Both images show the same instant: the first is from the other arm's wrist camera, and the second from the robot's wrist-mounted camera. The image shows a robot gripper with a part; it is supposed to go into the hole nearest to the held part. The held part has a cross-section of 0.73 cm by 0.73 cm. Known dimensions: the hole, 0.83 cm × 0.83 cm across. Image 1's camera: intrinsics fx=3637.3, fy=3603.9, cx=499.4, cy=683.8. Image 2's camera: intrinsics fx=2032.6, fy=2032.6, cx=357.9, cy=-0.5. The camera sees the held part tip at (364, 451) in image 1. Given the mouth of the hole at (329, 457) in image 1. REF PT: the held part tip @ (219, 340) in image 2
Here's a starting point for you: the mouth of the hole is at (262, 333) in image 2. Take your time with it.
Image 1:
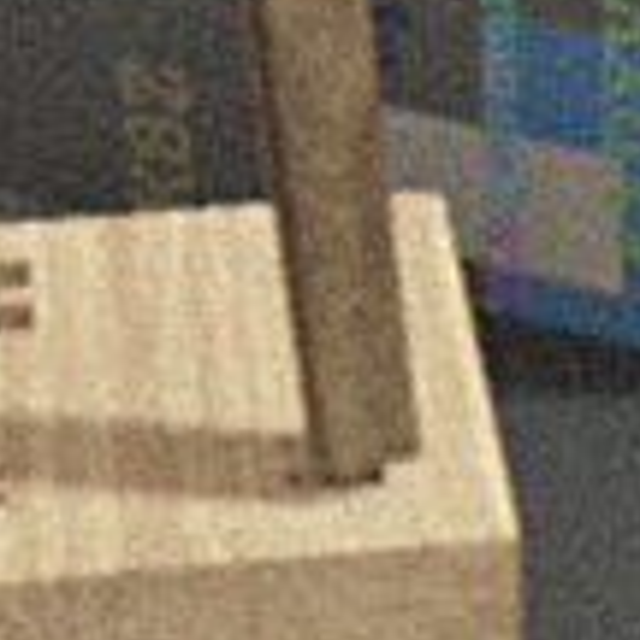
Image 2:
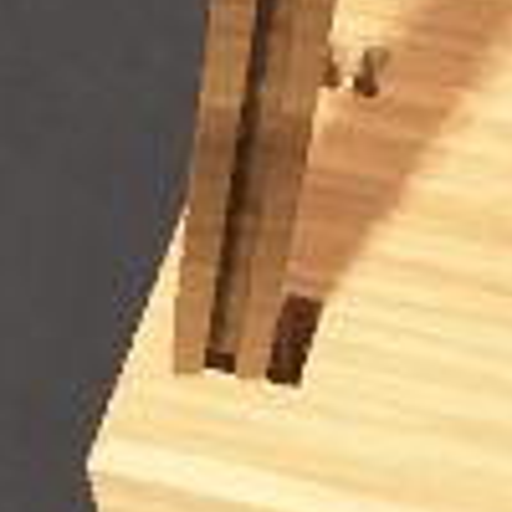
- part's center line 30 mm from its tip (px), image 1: (315, 97)
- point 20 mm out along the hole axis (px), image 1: (317, 243)
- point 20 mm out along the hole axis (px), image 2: (246, 186)
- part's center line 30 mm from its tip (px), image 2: (256, 97)
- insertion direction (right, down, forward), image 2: [0.02, 0.66, 0.75]
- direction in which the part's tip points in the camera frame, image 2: [-0.14, 0.67, 0.73]
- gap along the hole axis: 2.1 mm
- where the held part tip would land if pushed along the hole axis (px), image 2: (221, 354)
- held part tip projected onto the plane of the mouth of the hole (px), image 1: (365, 473)

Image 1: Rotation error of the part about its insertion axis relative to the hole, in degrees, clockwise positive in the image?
-15.2

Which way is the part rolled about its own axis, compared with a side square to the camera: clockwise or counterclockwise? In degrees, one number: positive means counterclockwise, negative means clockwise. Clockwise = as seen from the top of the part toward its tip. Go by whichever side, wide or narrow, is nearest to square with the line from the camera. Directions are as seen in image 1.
16.7

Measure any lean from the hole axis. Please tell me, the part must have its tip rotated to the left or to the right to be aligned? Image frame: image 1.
To the left.

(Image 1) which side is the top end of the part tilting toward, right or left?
left

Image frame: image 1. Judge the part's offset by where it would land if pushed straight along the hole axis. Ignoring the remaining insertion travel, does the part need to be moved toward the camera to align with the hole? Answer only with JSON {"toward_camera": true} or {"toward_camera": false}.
{"toward_camera": false}

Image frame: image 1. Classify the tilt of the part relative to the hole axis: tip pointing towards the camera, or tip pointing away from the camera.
towards
